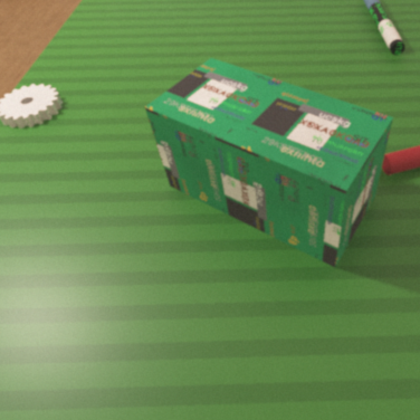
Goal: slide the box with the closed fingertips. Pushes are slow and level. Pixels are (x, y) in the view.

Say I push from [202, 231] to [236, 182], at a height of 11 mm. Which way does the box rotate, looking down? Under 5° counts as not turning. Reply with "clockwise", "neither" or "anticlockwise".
clockwise

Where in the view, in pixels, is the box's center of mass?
[268, 155]

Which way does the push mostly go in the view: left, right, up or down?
up
